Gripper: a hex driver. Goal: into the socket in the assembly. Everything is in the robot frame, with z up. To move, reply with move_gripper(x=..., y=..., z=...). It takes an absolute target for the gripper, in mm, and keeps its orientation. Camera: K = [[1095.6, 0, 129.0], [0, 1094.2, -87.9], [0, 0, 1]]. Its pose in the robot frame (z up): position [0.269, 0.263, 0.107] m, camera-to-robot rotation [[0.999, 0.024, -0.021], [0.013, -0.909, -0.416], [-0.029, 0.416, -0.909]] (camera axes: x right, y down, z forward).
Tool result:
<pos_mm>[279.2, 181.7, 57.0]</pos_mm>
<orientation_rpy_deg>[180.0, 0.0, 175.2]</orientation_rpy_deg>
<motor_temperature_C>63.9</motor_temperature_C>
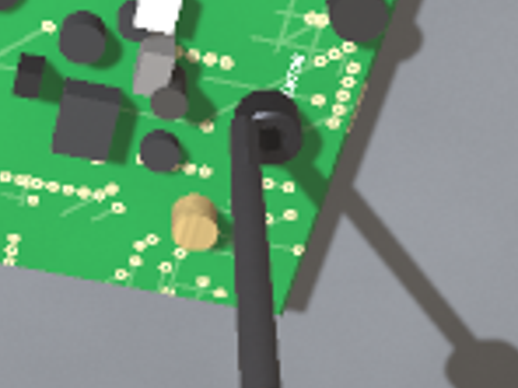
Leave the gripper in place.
move_gripper(x=279.2, y=181.7, z=57.0)
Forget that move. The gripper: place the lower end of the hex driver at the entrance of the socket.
move_gripper(x=282.9, y=178.6, z=55.7)
